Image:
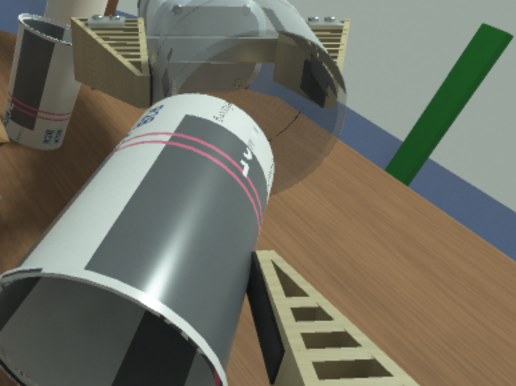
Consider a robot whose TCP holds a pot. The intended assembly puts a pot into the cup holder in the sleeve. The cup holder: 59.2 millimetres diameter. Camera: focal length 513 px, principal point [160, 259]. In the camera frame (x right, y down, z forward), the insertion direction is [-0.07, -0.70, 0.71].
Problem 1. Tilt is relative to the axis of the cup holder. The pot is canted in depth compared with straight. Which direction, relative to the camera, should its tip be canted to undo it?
Toward the camera
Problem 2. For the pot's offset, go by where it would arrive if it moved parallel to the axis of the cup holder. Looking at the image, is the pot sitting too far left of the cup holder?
Yes
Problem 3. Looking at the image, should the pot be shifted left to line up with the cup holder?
No
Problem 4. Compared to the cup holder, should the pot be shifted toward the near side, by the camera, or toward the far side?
Toward the far side, 8.2 mm.
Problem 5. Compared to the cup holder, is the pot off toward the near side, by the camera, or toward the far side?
Toward the near side, 8.2 mm.
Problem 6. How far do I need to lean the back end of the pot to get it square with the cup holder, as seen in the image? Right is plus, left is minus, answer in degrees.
21°
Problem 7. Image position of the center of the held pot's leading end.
[199, 164]
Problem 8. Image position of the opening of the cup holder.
[251, 127]
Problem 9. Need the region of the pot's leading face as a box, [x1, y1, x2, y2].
[131, 93, 273, 222]
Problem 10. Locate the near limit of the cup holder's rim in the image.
[231, 47]
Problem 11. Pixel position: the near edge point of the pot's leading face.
[179, 94]
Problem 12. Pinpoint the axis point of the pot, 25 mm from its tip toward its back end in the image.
[175, 211]
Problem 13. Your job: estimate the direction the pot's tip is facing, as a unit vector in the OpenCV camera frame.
[0.32, -0.66, 0.68]
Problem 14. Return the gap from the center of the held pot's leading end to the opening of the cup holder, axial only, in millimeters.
22.8
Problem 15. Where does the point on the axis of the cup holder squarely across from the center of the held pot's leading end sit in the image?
[266, 164]
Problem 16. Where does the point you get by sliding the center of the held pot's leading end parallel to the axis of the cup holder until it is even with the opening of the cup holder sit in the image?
[191, 126]
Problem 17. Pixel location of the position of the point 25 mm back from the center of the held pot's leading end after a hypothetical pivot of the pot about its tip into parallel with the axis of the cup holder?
[210, 215]
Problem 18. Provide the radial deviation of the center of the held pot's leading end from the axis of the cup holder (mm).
21.2
